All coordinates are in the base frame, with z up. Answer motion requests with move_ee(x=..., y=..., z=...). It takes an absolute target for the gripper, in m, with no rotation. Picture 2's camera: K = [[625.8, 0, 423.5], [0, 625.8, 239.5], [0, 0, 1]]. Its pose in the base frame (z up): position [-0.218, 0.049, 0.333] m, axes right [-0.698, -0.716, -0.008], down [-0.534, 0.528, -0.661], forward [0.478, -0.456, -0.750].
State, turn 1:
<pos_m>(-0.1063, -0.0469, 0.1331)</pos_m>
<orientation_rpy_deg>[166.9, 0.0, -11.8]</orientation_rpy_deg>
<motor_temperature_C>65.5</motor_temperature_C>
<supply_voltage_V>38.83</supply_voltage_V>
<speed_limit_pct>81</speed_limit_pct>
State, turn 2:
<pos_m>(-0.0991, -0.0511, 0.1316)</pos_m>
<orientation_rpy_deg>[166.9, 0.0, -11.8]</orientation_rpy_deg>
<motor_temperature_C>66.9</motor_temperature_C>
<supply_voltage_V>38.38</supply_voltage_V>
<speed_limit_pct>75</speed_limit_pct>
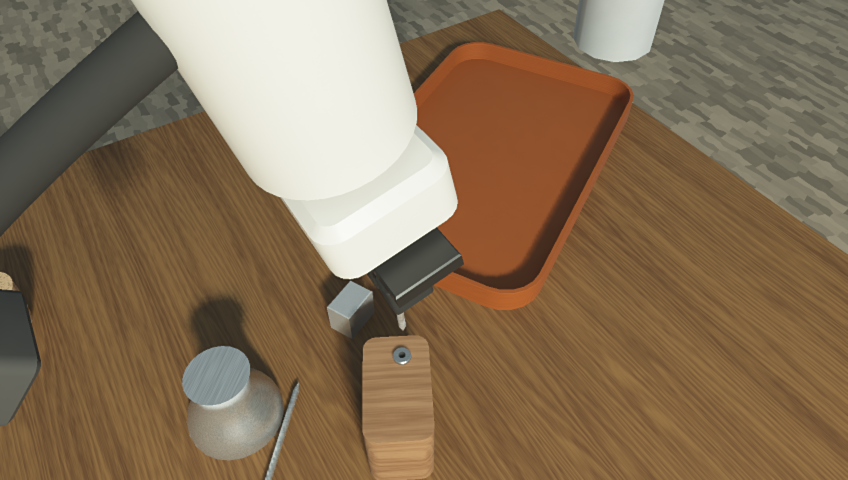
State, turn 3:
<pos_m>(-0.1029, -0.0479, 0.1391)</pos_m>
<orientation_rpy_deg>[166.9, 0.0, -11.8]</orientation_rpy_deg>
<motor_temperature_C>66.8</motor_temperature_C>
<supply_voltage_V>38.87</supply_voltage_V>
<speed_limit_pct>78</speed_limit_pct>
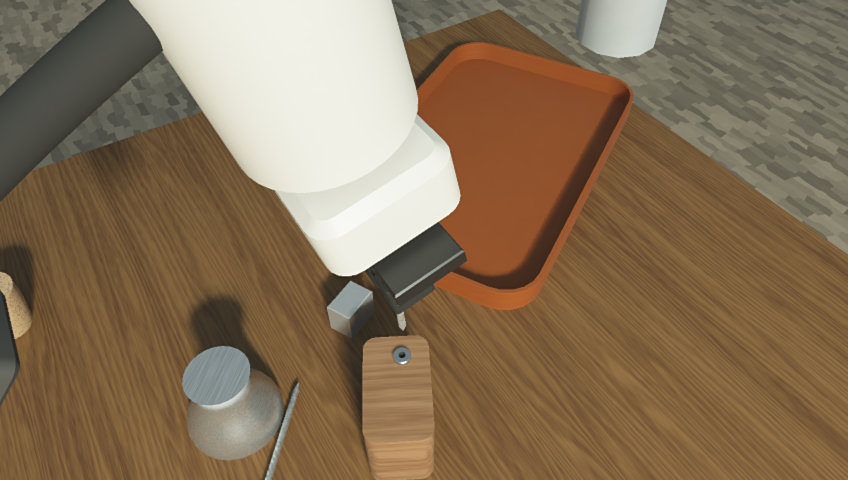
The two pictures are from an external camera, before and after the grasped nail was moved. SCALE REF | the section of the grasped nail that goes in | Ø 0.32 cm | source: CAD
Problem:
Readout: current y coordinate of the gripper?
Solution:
-0.0479
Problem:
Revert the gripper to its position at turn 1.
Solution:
move_ee(x=-0.1063, y=-0.0469, z=0.1331)
